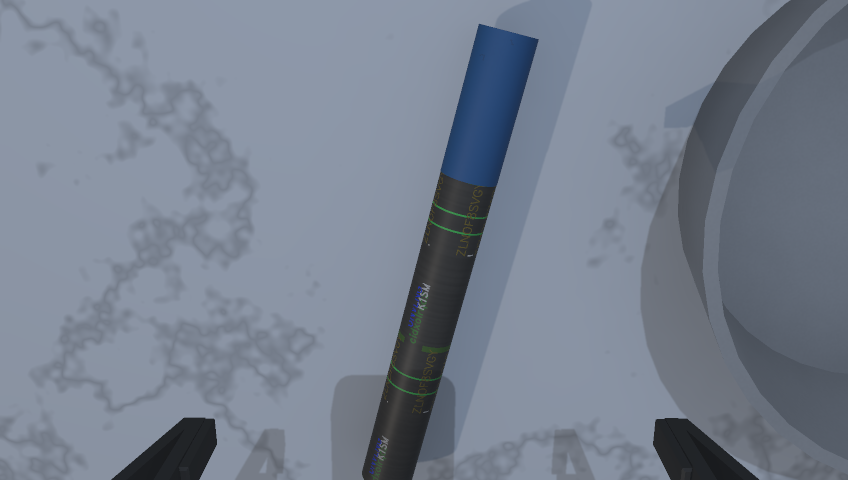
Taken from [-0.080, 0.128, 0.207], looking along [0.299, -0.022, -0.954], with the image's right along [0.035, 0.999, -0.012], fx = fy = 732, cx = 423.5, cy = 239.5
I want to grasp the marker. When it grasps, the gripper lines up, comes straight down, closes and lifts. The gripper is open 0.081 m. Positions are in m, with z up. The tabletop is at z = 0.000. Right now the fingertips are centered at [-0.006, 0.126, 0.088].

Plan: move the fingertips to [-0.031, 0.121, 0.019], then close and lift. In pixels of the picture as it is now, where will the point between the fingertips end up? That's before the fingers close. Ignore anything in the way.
[413, 206]

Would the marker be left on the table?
Yes

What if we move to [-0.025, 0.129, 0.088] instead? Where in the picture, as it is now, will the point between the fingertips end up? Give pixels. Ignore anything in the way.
[449, 338]
